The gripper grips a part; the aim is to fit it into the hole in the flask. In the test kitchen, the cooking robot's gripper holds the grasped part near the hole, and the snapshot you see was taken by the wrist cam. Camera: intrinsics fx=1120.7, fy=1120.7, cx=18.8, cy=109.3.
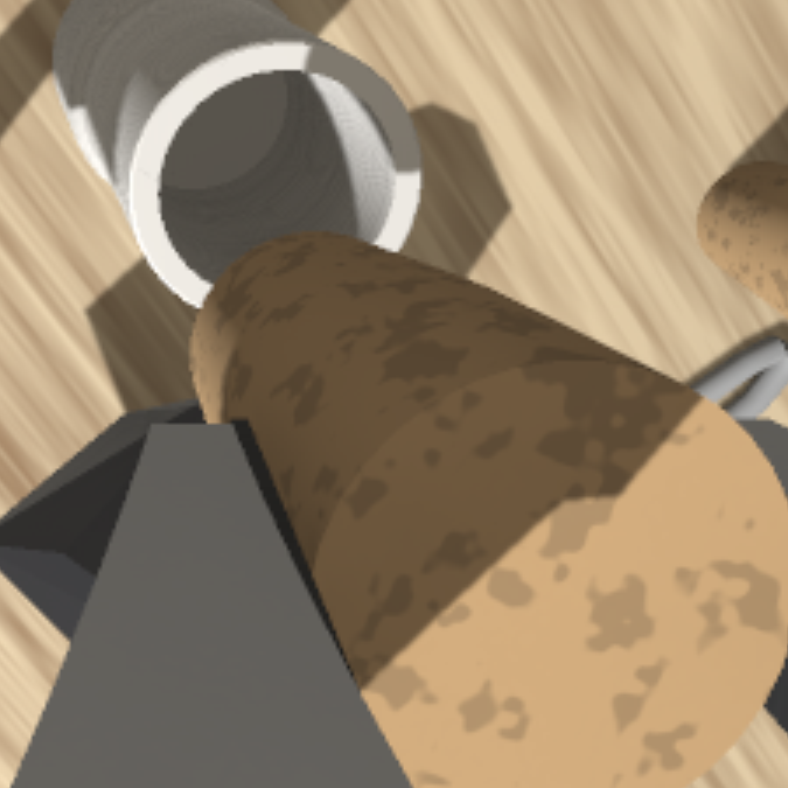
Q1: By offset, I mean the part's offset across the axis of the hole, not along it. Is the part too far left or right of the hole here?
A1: left
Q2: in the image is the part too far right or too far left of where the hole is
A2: too far left
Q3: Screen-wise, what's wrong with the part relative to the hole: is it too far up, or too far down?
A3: It's too far down on the screen.
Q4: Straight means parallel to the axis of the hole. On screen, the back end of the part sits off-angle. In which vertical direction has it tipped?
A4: Up
